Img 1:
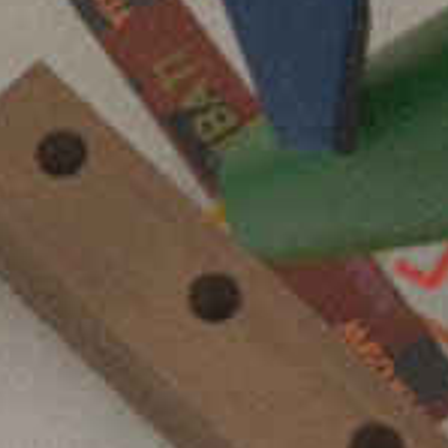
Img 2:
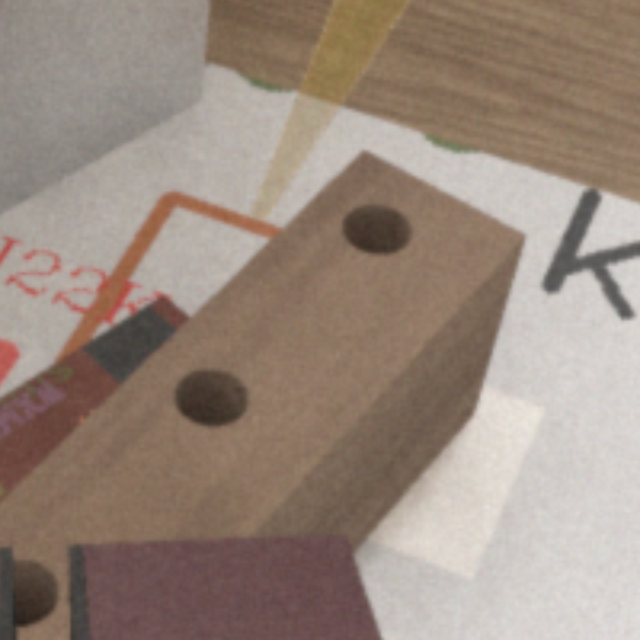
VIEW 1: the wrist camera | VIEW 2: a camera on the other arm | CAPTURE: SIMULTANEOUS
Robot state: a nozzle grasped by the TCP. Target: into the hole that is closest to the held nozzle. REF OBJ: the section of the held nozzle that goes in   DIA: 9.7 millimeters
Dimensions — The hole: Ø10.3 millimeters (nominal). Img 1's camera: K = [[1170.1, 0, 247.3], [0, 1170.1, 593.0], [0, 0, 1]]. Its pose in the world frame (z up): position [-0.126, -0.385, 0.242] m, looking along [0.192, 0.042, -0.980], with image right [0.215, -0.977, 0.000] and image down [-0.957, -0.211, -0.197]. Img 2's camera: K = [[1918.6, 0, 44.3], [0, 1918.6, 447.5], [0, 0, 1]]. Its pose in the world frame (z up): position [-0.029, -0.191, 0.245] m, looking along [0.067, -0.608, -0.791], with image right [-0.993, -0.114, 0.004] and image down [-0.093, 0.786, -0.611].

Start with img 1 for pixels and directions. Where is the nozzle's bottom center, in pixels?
[209, 216]
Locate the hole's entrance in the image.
[214, 297]
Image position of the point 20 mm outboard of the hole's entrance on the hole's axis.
[211, 244]
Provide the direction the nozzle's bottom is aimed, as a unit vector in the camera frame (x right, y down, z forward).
[-0.26, -0.22, 0.94]
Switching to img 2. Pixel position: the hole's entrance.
[211, 397]
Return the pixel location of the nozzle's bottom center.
[258, 215]
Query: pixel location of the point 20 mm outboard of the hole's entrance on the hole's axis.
[222, 299]
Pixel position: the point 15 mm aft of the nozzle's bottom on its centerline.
[313, 109]
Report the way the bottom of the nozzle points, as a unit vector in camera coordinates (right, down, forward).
[-0.38, 0.77, 0.51]
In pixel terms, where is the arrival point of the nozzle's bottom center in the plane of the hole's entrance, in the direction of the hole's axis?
[235, 394]
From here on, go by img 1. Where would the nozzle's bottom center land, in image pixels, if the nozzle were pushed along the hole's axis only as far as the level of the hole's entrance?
[215, 314]
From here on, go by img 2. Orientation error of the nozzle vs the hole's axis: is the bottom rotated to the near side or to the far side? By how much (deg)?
Near side, 22°
